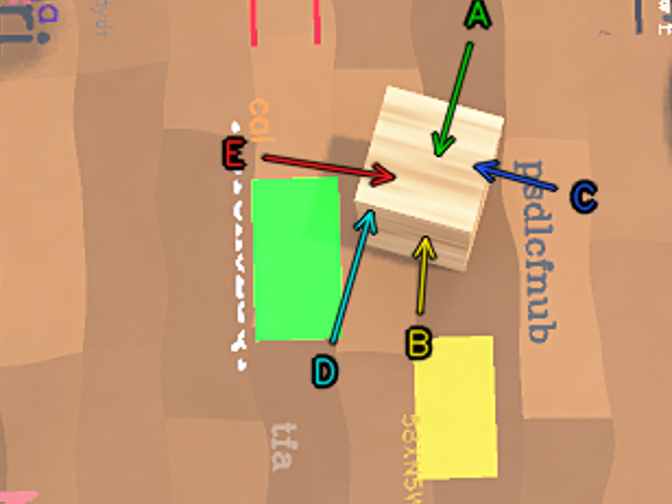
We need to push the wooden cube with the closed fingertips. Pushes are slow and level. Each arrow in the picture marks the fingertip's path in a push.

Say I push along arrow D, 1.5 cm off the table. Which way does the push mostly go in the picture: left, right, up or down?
up

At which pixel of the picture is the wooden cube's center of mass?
[428, 185]

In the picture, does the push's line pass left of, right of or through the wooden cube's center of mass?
Left of it

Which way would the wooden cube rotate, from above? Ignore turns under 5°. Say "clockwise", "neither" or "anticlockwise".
clockwise
